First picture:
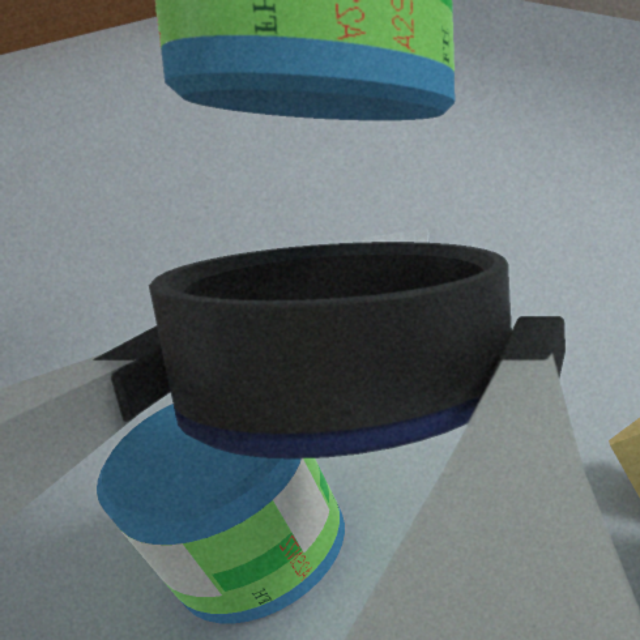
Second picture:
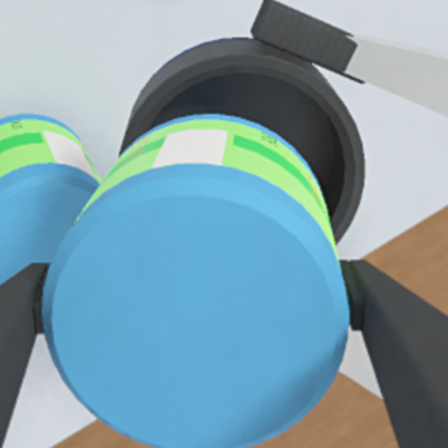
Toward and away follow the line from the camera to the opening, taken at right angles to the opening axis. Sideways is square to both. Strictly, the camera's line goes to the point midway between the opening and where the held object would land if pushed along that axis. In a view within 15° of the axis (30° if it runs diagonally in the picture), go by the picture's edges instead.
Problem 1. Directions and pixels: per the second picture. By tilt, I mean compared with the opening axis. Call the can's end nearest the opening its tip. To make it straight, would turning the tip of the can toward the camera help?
Yes
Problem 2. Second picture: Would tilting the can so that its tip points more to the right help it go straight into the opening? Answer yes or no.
no
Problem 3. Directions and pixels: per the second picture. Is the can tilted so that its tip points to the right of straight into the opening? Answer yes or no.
yes
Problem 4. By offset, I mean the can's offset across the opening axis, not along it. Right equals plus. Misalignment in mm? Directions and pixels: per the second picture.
-7.4 mm
